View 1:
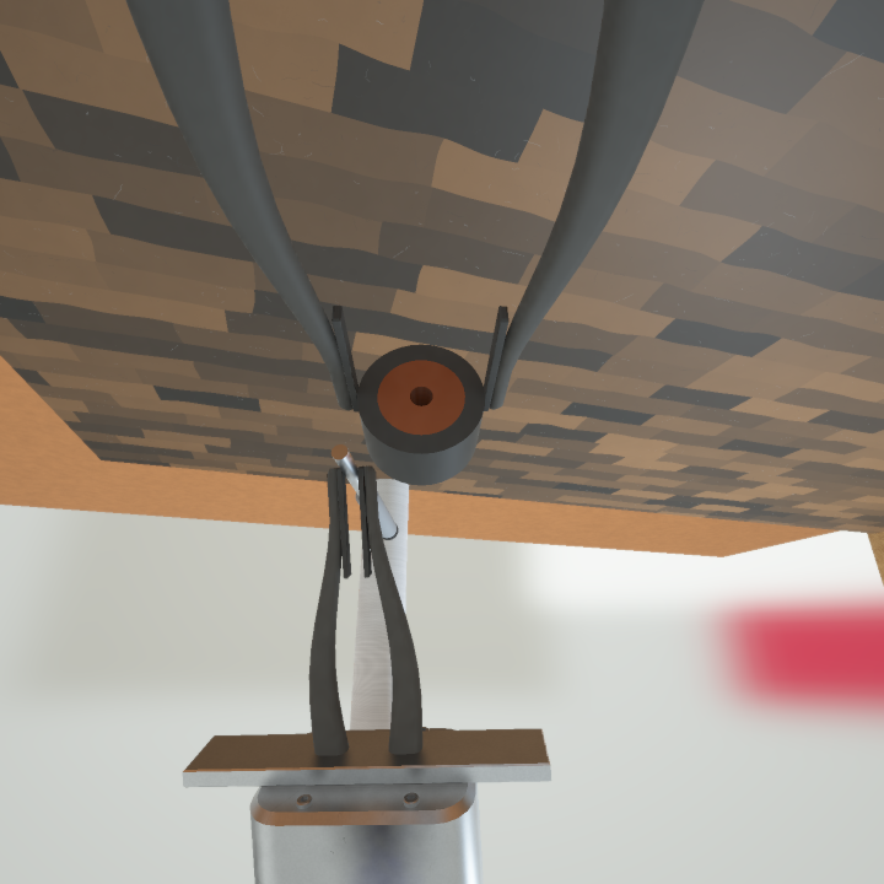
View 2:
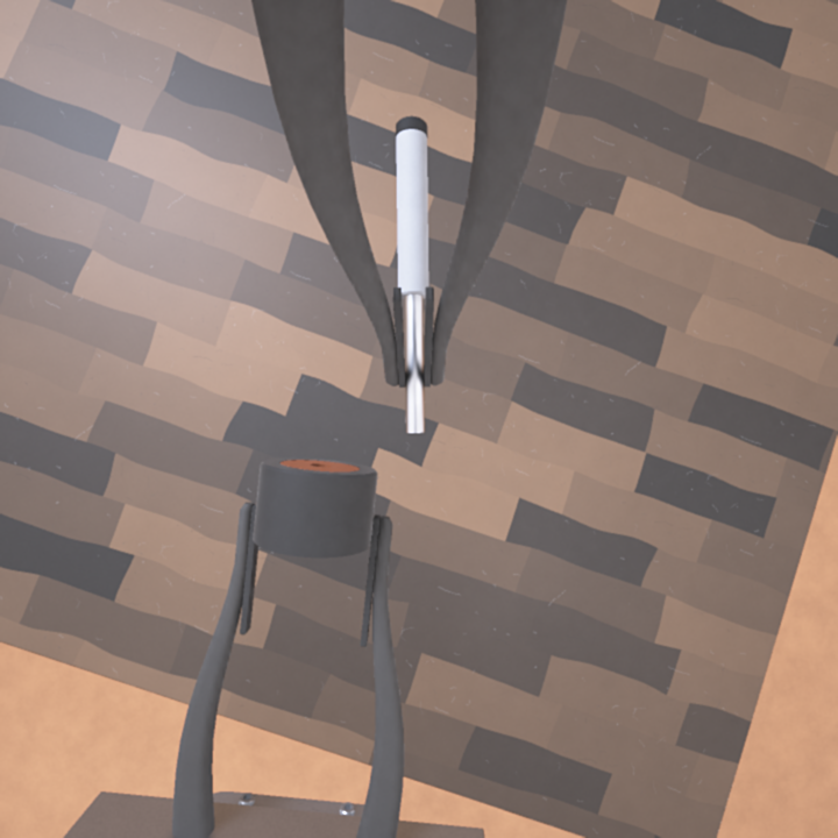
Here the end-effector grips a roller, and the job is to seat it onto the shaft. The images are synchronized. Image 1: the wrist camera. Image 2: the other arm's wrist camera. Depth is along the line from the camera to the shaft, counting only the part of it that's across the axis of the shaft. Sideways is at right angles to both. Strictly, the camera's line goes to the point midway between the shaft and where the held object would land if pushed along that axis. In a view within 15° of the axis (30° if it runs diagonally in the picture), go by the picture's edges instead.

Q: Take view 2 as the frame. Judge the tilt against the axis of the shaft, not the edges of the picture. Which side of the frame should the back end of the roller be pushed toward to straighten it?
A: Right
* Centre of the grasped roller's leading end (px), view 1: [421, 434]
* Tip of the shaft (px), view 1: [339, 451]
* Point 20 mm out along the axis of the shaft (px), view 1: [320, 422]
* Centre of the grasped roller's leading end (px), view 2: [320, 465]
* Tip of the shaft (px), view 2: [415, 432]
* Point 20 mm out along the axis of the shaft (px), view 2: [416, 500]
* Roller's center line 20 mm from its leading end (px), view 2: [313, 533]
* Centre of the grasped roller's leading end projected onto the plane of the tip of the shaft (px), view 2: [320, 433]
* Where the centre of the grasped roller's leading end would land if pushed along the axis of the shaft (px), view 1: [425, 447]
